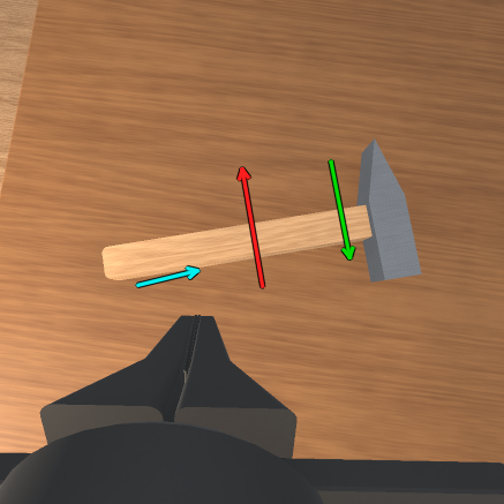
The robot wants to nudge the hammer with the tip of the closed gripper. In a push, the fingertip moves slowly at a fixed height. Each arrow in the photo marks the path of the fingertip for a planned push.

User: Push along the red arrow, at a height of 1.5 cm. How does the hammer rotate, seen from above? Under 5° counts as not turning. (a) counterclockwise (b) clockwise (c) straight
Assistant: b
